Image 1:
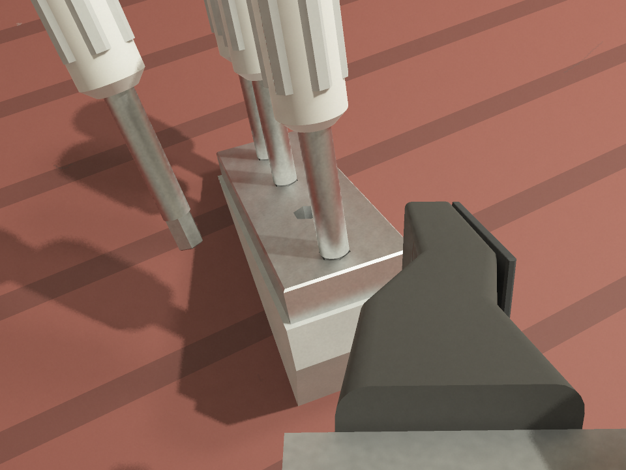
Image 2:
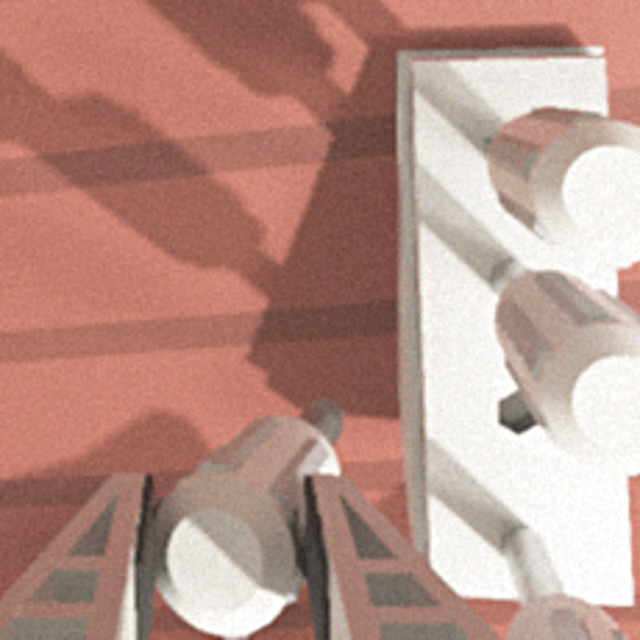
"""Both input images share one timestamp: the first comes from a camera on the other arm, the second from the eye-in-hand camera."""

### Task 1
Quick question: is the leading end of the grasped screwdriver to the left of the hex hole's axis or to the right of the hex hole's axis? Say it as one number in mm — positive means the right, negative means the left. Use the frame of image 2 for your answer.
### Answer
-34.5

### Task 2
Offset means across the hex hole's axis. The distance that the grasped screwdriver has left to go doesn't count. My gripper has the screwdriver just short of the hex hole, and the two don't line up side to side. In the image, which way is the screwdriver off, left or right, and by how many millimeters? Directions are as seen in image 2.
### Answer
Left, 34.5 mm

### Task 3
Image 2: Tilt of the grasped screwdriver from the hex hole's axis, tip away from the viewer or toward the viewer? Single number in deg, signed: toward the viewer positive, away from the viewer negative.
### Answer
-7.6

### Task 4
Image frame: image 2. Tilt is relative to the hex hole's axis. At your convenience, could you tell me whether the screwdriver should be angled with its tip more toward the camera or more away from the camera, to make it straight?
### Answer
Toward

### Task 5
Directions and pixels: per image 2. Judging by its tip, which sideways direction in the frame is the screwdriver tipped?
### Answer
Right

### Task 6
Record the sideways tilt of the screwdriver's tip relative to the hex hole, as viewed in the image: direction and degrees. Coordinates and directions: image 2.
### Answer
Right, 5.4°

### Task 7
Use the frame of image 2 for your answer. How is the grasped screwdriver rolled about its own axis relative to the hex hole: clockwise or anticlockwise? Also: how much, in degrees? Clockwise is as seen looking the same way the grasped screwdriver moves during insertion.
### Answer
0.0 degrees
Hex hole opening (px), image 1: (307, 212)
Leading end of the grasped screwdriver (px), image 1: (191, 244)
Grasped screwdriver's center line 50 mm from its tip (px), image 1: (109, 72)
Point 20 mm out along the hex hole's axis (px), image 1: (295, 150)
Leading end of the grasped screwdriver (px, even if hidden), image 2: (325, 419)
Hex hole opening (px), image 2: (517, 413)
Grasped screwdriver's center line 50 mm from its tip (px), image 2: (280, 476)
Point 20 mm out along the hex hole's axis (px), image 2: (536, 447)
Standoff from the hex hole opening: 1.9 mm
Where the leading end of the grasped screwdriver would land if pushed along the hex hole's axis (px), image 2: (325, 416)
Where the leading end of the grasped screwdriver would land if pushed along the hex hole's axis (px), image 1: (193, 249)

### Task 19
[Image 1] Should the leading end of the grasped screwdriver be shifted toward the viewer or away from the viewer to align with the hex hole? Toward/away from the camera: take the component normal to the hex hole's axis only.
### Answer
Away
